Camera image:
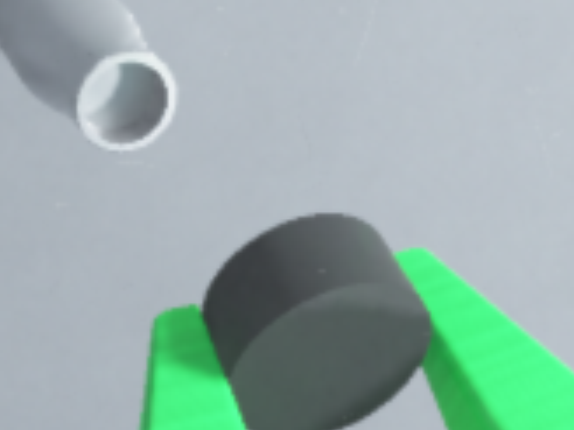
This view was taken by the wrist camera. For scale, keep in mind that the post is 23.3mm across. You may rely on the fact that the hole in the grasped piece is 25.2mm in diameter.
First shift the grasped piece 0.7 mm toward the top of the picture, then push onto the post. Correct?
Not yet. Swing the grasped piece's rear end 4° to the right and 11° toward the top of the picture, pivoting on its leading end. Then make that move, and push it straight on.
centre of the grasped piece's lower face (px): (296, 293)
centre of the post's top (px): (127, 103)
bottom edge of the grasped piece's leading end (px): (276, 364)
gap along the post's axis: 86.4 mm
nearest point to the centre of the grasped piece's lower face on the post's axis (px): (297, 289)
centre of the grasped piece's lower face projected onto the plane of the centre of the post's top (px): (127, 106)
